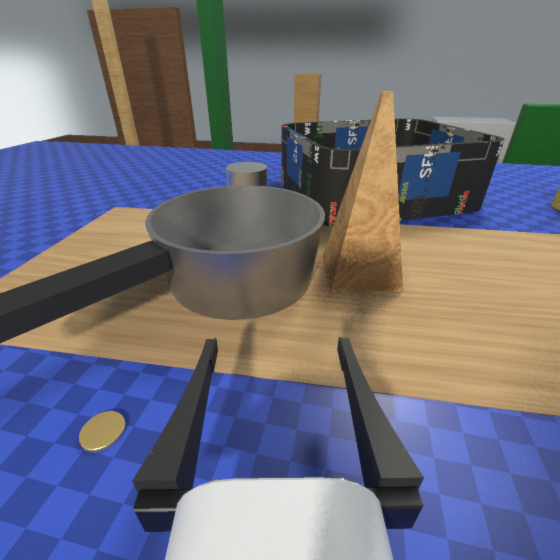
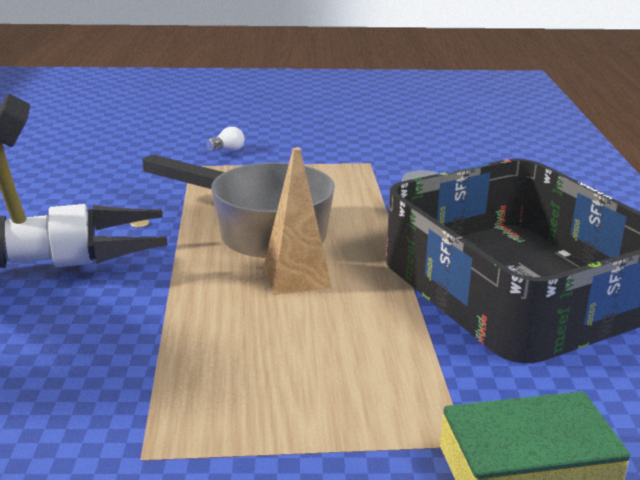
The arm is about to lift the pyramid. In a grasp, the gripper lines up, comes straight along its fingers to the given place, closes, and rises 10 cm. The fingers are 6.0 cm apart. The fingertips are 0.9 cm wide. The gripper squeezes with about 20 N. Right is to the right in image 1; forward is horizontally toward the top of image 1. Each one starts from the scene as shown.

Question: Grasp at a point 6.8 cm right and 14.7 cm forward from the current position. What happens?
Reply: A finger hits the pan on the way in.

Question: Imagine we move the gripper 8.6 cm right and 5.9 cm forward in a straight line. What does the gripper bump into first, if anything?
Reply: Nothing

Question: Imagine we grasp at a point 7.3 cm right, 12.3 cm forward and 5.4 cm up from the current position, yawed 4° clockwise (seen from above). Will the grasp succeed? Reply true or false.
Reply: true

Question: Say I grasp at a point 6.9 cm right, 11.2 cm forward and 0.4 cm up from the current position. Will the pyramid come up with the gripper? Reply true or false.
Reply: true
